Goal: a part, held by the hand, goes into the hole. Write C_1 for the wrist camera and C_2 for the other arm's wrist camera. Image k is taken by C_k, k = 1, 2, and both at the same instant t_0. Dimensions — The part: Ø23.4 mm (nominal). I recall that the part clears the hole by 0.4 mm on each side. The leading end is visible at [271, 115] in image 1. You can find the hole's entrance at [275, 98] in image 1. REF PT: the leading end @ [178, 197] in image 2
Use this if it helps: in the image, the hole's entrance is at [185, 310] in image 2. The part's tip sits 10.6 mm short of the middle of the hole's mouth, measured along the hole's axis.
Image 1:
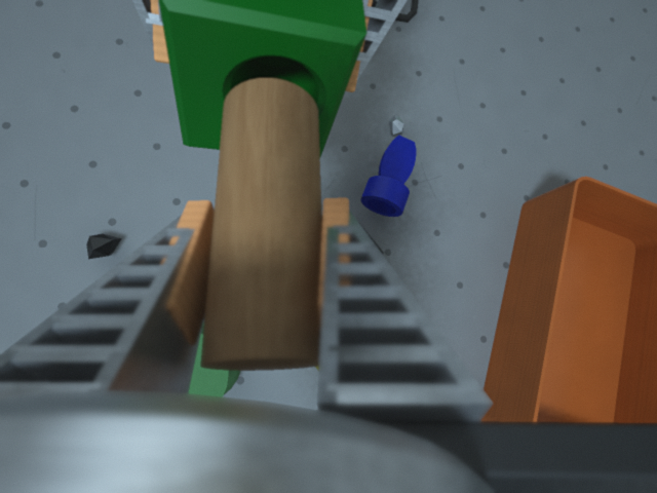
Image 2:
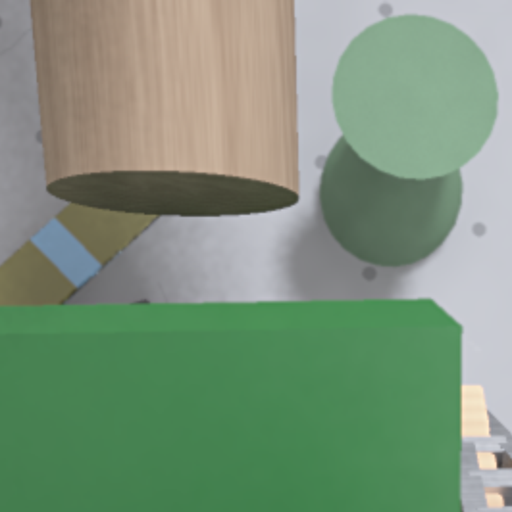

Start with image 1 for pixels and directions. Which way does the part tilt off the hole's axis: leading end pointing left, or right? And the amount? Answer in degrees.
Right, 1°
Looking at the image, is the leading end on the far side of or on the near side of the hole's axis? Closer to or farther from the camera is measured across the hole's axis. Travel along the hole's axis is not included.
Near side
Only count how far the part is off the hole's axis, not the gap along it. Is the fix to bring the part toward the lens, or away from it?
Away from the lens, 5.3 mm.
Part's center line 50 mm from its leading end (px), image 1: [266, 313]
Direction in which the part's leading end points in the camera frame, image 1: [-0.04, -0.92, 0.38]
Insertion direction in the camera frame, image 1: [-0.05, -0.92, 0.38]
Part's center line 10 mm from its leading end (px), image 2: [172, 85]
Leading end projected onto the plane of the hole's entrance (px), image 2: [185, 308]
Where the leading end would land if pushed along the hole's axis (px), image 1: [272, 83]
